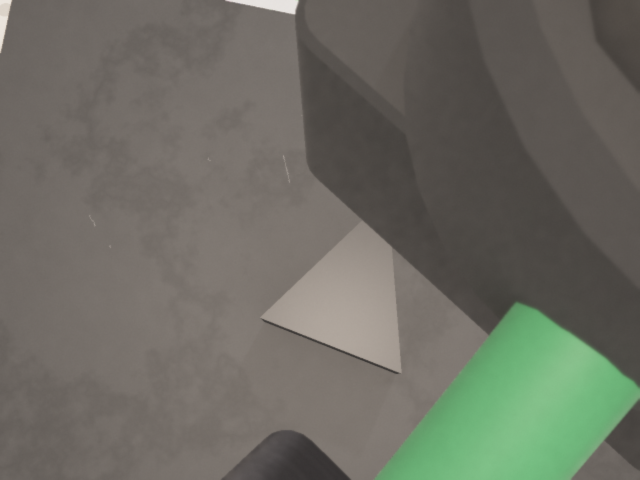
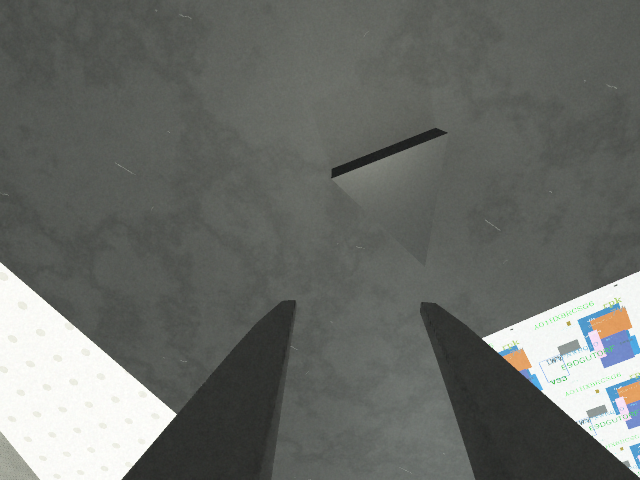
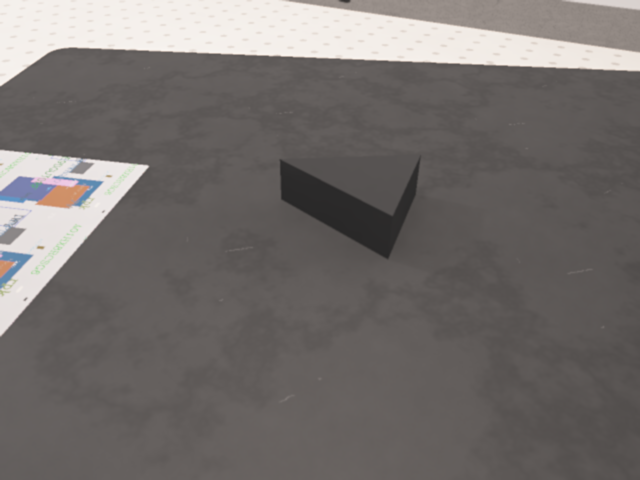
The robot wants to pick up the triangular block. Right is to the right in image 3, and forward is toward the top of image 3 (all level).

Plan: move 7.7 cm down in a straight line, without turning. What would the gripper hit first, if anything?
Nothing
